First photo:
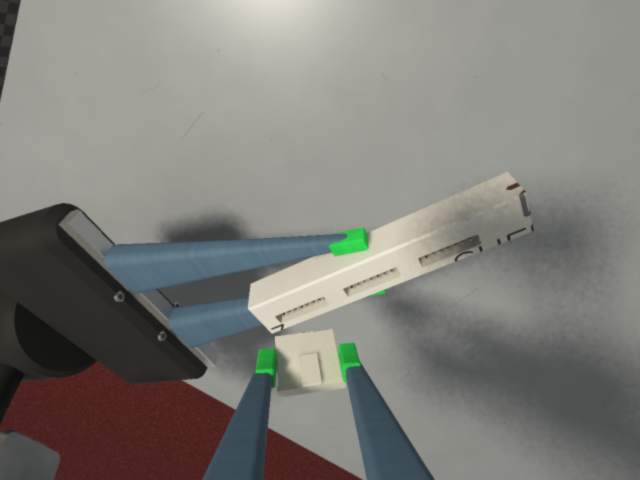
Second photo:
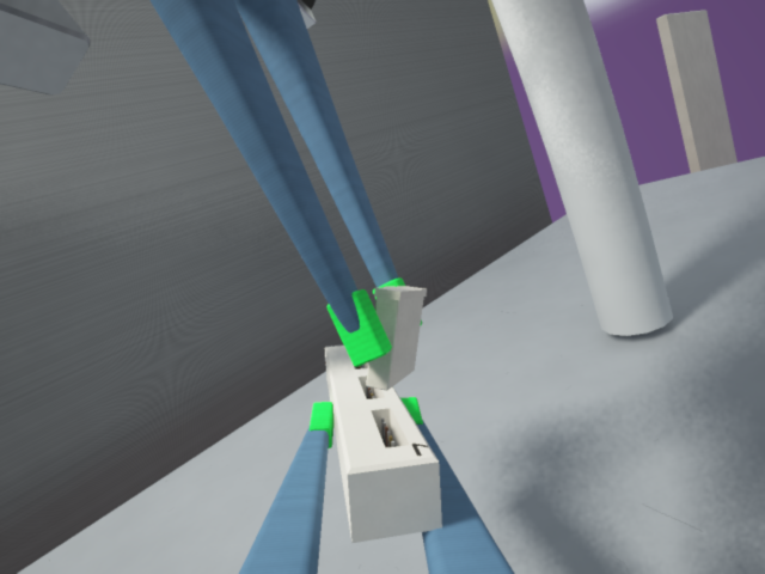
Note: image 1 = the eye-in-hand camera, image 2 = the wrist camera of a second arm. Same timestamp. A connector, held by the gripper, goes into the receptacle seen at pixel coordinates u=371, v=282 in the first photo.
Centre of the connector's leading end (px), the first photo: [304, 335]
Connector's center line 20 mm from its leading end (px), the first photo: [311, 382]
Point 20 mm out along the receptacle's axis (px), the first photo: [380, 320]
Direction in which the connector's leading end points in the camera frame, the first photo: [-0.15, -0.72, 0.67]
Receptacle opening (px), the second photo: [370, 386]
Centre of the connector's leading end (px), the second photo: [392, 378]
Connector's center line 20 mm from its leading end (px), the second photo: [402, 298]
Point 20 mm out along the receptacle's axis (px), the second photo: [366, 325]
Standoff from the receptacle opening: 12.2 mm
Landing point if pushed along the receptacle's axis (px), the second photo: [395, 425]
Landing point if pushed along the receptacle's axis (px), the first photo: [303, 312]
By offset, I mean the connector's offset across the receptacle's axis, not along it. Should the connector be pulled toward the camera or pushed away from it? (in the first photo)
pulled
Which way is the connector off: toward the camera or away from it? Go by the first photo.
Away from the camera, 13.5 mm.
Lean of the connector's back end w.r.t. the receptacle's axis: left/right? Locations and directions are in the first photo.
Right
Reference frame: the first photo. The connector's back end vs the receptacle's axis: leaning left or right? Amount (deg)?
Right, 5 degrees
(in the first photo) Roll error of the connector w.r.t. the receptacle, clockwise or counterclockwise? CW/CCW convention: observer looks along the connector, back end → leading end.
Clockwise
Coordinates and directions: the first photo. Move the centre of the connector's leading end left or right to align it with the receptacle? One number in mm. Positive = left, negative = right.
-30.2
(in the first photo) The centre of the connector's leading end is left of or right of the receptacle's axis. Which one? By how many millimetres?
Left, 30.2 mm
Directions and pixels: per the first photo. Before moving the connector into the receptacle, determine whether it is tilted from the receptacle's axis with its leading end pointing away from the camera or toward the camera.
Toward
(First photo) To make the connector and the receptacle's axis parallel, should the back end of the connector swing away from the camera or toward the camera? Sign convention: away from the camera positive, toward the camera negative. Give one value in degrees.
-10
